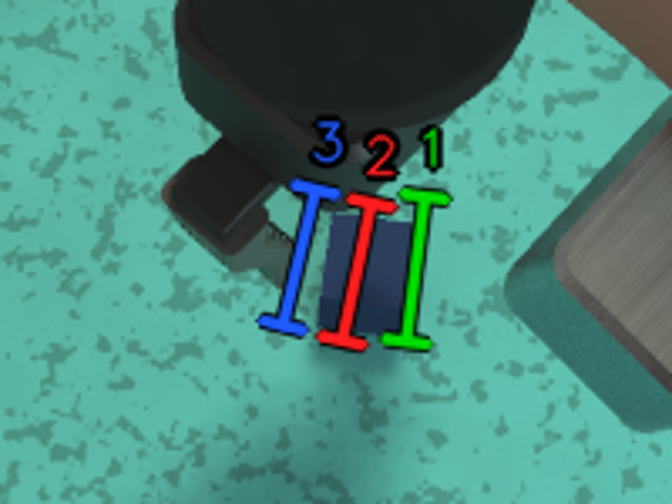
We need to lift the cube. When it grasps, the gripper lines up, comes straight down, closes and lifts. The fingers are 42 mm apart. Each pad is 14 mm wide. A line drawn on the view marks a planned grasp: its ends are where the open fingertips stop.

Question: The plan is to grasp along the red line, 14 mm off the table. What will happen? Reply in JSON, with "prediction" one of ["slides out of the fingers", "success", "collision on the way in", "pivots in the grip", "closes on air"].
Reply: {"prediction": "success"}
